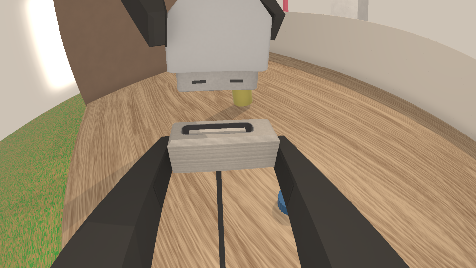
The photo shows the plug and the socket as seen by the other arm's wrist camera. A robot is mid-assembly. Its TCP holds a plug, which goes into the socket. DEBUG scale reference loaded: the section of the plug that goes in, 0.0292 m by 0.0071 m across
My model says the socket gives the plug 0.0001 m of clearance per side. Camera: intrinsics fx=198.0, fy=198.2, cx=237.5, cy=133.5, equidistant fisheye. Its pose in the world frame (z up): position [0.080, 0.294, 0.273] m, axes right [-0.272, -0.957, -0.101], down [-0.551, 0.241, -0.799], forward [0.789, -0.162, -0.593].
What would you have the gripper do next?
It's lined up and straight, so guide it straight in.

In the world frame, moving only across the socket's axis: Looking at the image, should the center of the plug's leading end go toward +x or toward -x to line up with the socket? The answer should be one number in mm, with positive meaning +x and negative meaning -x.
0.0

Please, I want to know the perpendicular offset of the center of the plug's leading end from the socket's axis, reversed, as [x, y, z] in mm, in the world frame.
[0.0, 0.0, 0.0]

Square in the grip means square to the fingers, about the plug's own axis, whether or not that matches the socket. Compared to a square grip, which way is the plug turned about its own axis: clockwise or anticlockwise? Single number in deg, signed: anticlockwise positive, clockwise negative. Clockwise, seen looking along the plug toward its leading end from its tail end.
-17

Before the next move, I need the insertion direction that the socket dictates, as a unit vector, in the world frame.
[0.00, 0.15, -0.99]

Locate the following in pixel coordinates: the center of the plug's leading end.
(217, 87)

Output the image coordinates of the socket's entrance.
(217, 128)

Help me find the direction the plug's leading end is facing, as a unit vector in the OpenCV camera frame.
[-0.04, 0.83, 0.56]

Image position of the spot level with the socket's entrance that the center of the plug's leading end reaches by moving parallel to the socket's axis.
(217, 128)
